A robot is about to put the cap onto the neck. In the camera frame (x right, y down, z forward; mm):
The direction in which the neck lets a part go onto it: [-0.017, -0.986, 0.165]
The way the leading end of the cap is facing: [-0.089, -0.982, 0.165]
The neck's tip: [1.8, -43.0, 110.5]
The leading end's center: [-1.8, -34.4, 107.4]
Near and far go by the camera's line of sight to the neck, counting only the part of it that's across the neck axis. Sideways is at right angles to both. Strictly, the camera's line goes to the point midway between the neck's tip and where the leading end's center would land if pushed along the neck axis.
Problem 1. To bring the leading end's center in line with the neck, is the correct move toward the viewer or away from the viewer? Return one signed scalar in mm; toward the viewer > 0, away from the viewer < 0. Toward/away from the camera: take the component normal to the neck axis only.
-1.6
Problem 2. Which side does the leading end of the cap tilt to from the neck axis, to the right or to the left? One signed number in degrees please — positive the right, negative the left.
-4
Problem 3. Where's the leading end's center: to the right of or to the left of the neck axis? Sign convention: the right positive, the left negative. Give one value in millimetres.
-3.8
